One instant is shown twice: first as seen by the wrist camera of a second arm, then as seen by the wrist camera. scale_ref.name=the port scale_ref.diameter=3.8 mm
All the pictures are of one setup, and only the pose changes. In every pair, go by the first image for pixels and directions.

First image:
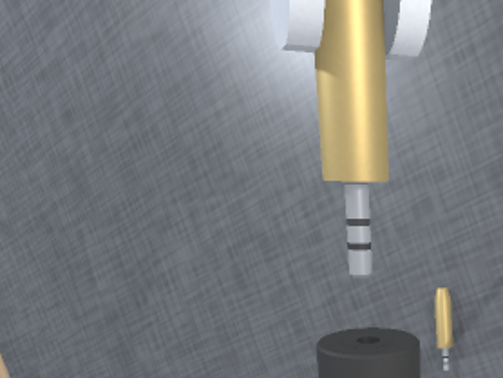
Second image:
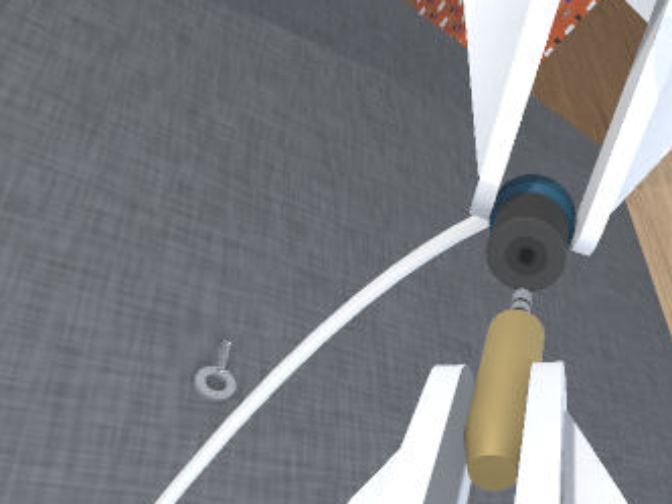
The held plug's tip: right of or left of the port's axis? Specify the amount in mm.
Left, 1 mm
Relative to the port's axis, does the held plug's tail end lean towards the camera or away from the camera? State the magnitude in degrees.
0 deg
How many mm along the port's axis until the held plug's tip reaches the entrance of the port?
9 mm

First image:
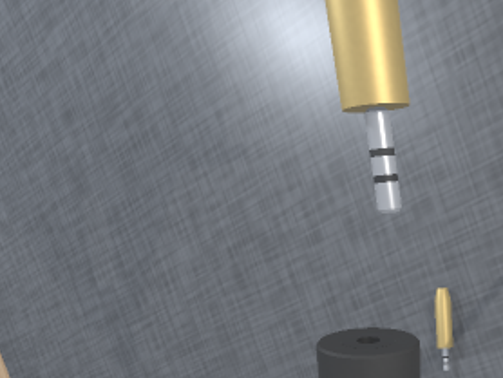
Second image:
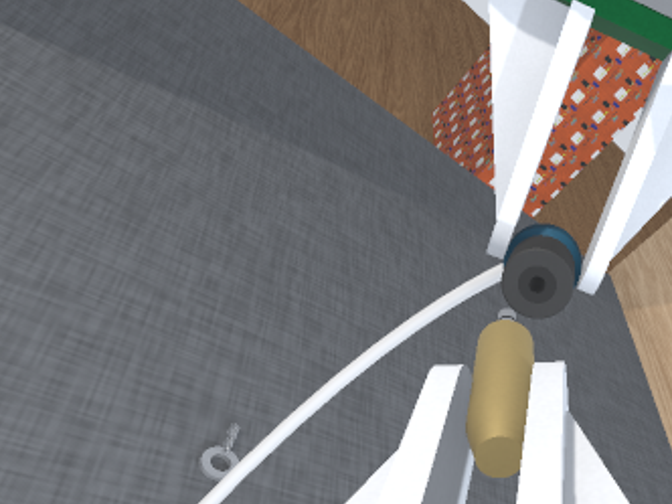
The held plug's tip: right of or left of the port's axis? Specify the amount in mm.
Right, 4 mm
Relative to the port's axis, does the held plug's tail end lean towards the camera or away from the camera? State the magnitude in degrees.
Away, 2 deg
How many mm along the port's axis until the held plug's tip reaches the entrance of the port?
19 mm

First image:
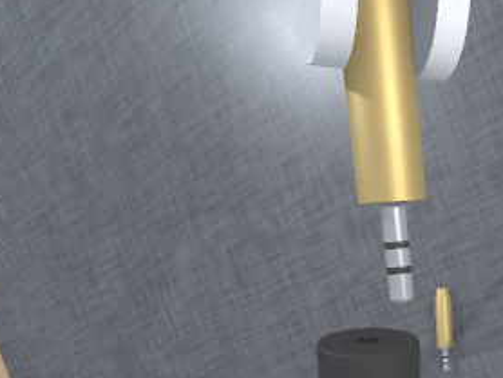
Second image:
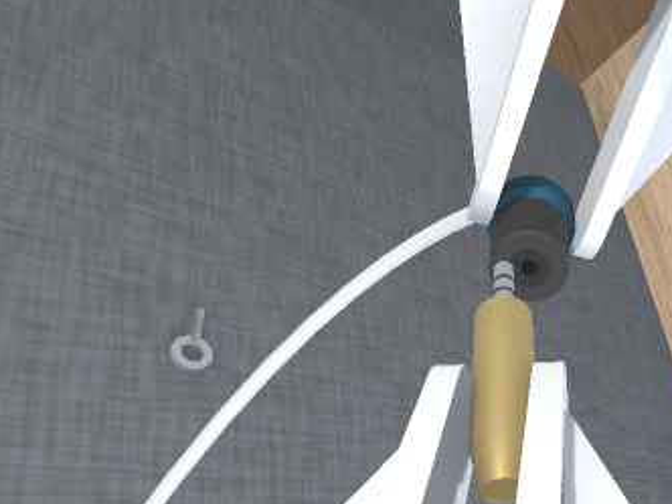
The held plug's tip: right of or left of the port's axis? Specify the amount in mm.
Right, 5 mm
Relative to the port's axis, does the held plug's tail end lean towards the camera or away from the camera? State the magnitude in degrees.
Away, 5 deg
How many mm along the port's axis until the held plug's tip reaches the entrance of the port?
7 mm
